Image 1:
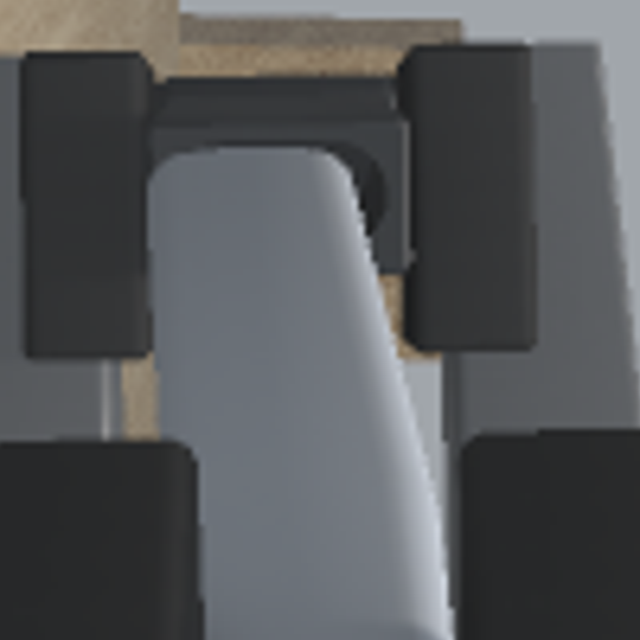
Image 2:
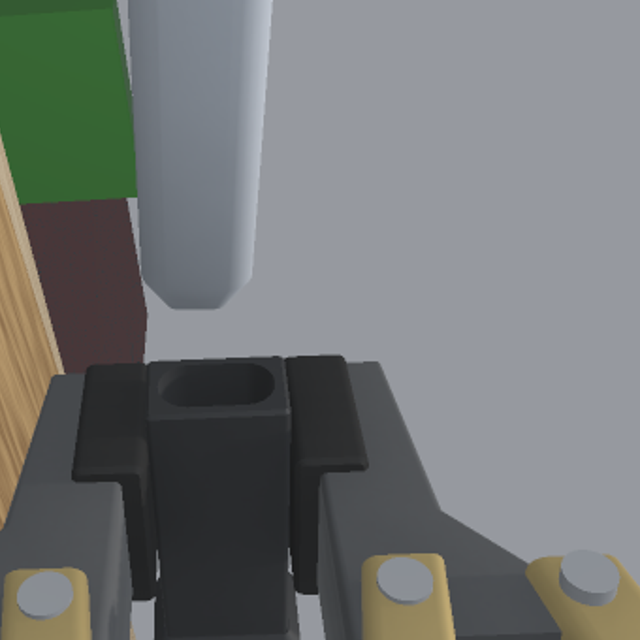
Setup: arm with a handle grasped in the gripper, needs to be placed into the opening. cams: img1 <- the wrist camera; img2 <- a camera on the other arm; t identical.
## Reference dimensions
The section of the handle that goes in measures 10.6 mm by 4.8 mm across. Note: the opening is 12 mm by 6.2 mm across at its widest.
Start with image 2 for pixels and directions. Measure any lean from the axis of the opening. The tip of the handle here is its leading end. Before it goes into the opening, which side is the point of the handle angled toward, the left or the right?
It's angled toward the left.

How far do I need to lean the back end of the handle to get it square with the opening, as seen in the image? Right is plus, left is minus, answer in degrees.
-3°

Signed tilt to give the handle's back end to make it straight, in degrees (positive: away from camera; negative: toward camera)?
+13°

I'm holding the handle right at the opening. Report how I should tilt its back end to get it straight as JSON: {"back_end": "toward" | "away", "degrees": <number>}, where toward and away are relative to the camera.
{"back_end": "away", "degrees": 13}

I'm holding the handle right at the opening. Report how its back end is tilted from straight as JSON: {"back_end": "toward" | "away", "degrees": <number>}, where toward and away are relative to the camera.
{"back_end": "toward", "degrees": 13}

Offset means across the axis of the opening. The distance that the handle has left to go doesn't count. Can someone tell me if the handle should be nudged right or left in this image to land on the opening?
It should be nudged right.

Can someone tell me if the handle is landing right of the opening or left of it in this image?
It's landing left of it.

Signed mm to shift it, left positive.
-1.6 mm

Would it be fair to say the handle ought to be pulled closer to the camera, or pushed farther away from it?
pulled
